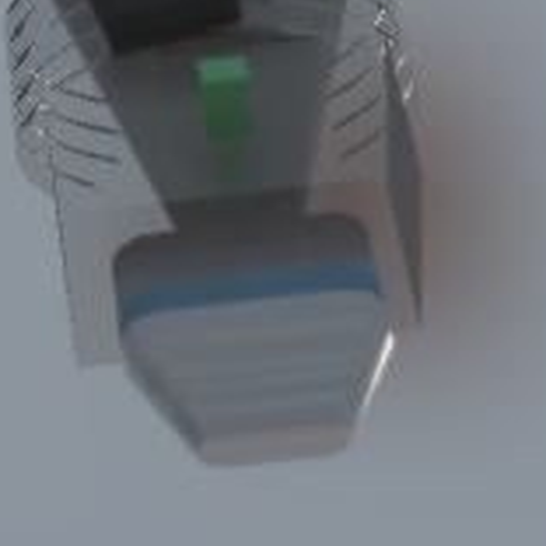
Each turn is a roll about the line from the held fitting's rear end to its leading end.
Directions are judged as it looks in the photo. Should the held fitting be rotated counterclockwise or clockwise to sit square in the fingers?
Counterclockwise
